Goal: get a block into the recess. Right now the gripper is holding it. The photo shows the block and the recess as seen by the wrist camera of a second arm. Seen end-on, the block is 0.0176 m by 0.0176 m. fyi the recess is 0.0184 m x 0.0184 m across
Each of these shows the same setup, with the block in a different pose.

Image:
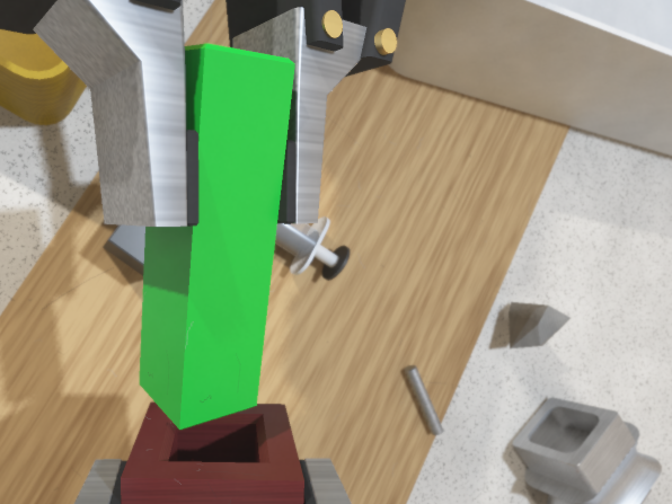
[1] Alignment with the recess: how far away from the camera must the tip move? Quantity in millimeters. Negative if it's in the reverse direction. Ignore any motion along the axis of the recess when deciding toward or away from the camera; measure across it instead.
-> 4
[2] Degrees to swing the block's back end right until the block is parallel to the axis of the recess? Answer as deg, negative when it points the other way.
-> -4
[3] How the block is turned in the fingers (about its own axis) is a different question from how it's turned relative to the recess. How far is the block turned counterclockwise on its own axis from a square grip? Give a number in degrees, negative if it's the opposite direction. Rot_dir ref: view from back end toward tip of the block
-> 0

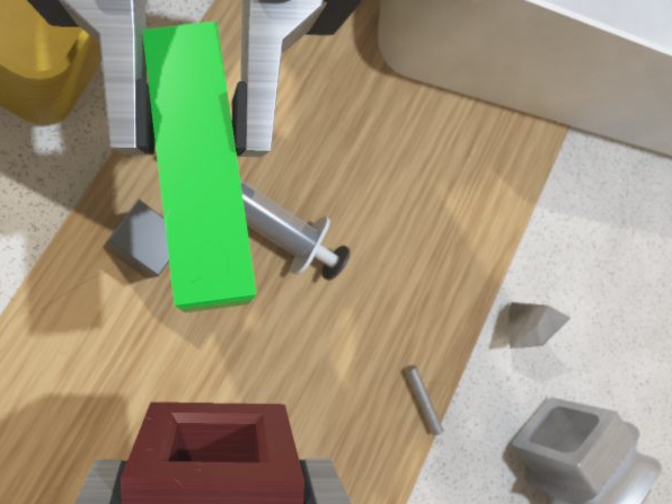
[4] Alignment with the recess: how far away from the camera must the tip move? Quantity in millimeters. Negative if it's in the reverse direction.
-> -10
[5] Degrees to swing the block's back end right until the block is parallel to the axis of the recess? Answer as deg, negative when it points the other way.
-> 8
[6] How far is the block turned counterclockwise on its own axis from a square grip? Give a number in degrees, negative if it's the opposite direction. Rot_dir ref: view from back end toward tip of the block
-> -3

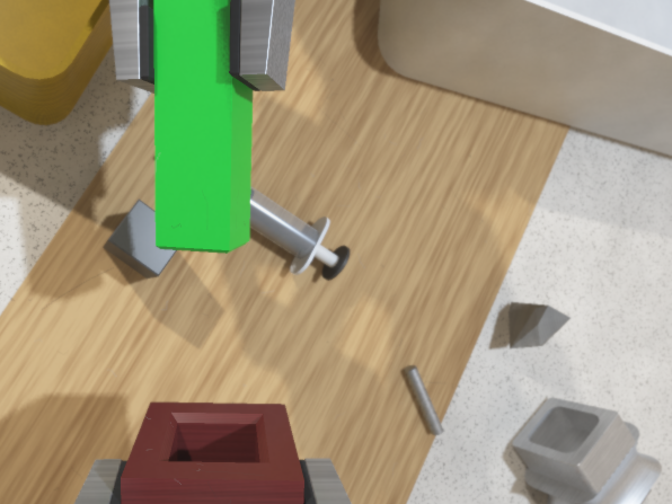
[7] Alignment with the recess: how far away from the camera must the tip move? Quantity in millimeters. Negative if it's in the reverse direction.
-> -17
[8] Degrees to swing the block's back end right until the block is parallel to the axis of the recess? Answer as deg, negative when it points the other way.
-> 0
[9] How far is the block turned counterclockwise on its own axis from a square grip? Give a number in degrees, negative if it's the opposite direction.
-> 0

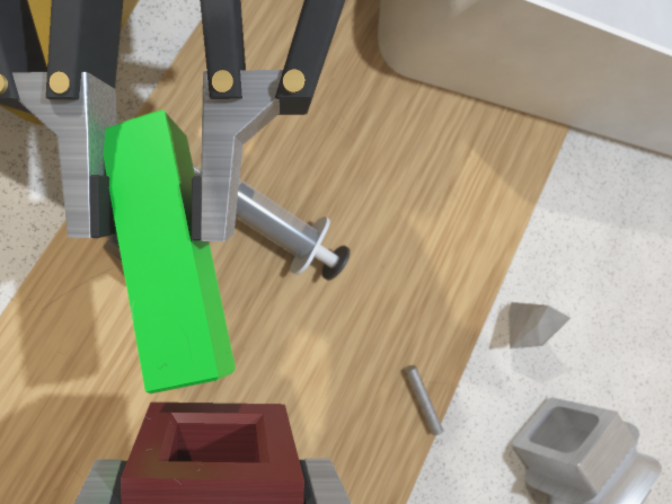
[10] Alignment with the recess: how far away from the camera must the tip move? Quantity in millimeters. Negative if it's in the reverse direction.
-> -13
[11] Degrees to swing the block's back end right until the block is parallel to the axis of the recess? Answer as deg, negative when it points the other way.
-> 12
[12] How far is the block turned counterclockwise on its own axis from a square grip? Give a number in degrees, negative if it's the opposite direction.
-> -8

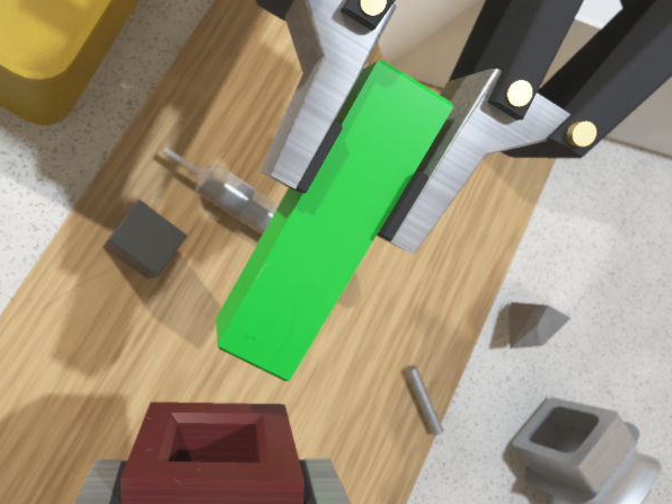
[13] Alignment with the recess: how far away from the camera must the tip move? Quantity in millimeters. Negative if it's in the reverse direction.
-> -9
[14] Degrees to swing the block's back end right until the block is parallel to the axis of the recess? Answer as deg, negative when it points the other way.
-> -28
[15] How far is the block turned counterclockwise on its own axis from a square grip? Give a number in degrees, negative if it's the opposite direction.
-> 0

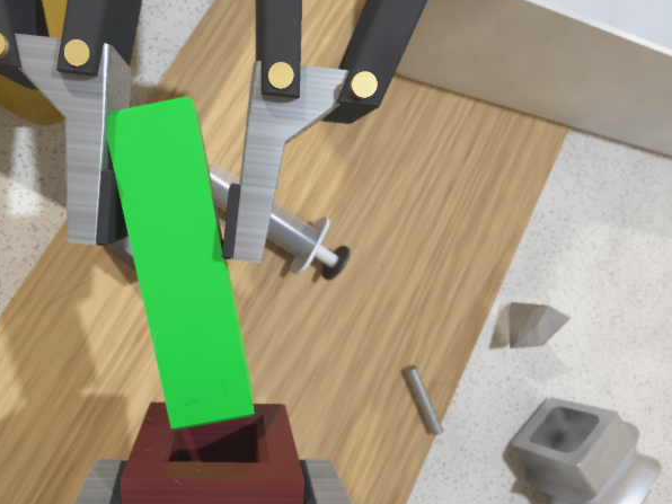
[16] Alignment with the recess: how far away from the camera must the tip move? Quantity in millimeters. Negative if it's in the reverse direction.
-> -5
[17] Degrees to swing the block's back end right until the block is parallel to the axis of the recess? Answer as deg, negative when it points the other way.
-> 12
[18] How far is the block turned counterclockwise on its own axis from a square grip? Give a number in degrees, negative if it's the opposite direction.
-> 0

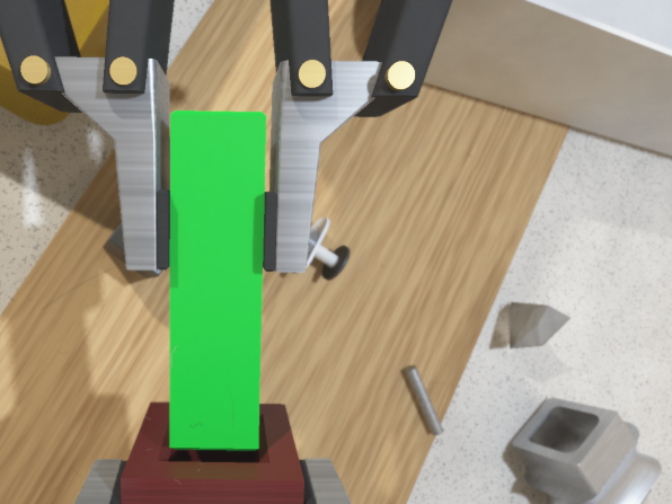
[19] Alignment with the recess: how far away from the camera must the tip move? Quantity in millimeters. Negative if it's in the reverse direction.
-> 0
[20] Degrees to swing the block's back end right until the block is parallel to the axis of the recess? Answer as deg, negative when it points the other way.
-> 0
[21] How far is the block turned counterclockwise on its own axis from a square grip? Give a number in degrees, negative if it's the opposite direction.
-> 0

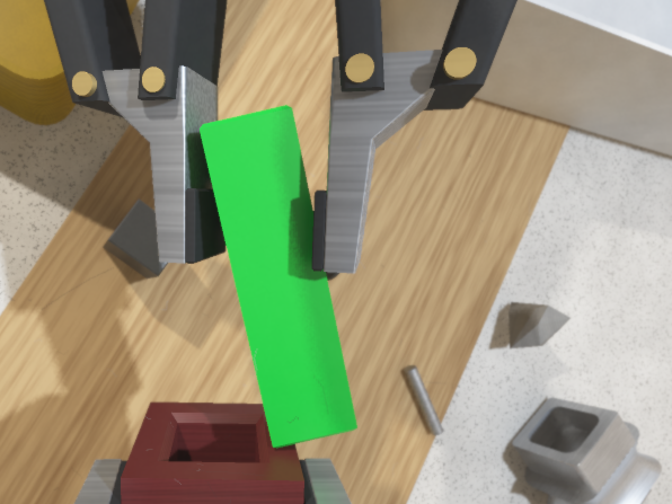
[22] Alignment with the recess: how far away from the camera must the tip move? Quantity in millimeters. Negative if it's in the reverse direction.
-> -4
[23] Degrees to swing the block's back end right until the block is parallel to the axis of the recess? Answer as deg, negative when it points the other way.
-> 14
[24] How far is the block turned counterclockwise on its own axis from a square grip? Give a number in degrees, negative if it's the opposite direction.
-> 19
